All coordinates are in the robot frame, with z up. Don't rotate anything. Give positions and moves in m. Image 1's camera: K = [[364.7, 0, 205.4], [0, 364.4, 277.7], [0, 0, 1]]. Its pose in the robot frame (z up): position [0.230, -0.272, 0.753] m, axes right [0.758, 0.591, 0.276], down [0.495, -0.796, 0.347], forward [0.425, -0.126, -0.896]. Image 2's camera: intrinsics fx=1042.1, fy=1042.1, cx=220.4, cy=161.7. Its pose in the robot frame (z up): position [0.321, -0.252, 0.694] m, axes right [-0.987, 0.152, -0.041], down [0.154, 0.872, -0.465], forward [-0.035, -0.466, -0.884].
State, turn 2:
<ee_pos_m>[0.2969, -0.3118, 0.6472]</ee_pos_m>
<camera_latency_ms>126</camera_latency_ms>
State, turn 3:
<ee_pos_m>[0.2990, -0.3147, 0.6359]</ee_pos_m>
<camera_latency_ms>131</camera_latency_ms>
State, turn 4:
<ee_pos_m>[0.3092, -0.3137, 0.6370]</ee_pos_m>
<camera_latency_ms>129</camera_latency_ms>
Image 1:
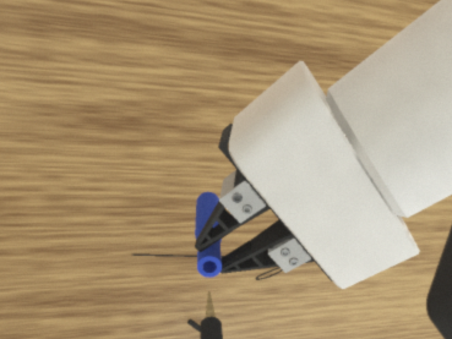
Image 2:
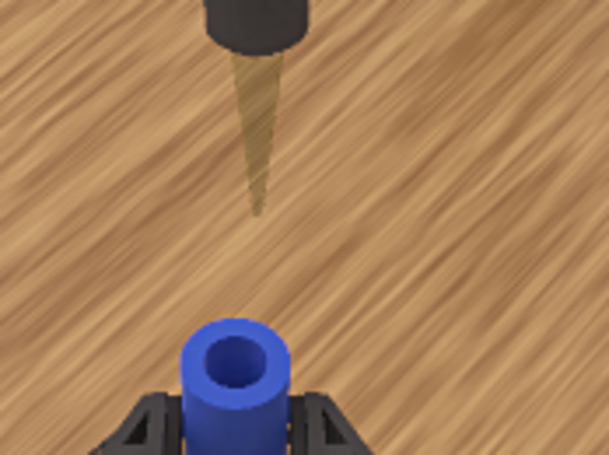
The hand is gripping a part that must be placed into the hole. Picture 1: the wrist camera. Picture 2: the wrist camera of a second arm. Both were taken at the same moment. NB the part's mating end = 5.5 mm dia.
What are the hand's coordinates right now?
[0.3092, -0.3137, 0.6370]
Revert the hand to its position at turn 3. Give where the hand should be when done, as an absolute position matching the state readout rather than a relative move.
[0.2990, -0.3147, 0.6359]
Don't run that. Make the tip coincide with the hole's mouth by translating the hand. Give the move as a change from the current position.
[0.0045, 0.0077, -0.0273]
